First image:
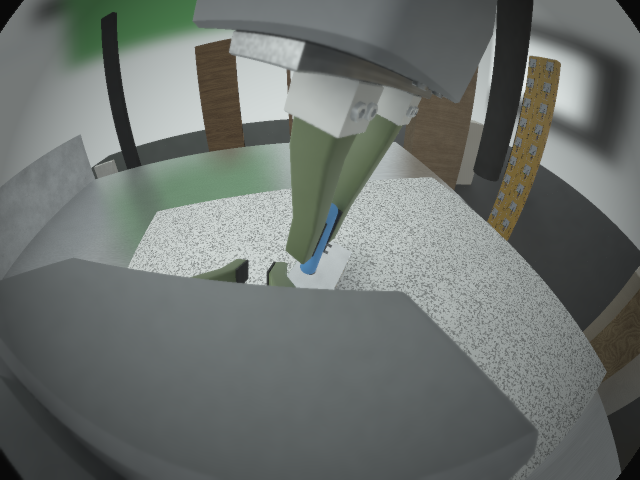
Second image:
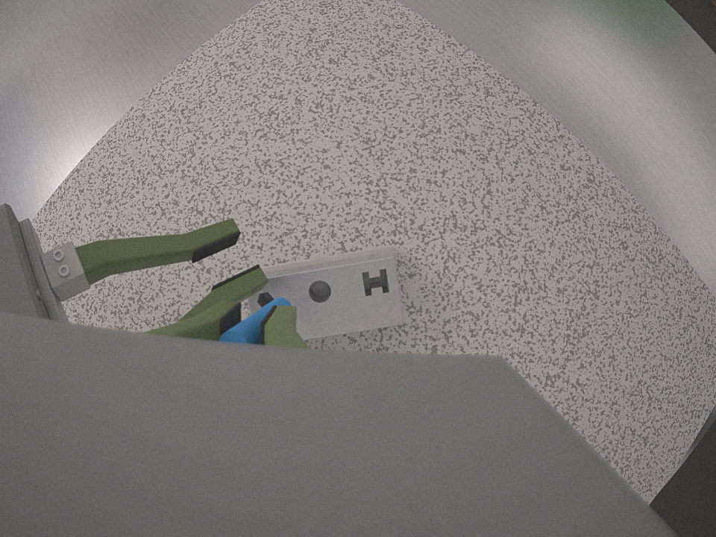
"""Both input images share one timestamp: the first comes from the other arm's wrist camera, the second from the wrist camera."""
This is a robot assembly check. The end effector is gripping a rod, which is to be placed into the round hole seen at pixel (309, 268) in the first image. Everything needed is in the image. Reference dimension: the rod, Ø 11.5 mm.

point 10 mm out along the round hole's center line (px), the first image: (312, 261)
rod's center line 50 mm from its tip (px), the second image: (241, 339)
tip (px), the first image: (308, 267)
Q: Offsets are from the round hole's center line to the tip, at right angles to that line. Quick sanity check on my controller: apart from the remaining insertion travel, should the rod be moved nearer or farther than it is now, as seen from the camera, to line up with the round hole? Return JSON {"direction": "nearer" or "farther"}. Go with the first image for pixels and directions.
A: {"direction": "farther"}
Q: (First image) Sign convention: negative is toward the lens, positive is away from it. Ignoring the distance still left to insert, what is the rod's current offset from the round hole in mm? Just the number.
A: -18
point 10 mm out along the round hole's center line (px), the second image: (318, 295)
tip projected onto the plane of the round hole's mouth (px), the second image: (287, 298)
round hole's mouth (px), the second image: (319, 291)
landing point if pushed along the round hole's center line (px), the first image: (300, 284)
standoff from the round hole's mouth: 24 mm
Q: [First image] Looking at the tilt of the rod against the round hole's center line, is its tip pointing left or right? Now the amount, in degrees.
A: right, 3°
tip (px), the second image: (281, 309)
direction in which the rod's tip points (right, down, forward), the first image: [-0.20, 0.59, 0.78]
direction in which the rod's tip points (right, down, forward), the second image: [0.11, -0.13, 0.98]
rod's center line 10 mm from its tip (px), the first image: (310, 259)
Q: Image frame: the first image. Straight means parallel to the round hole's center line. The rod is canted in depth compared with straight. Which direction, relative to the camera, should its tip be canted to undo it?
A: Toward the camera
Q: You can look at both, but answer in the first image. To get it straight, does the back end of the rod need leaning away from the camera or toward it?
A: Away from the camera
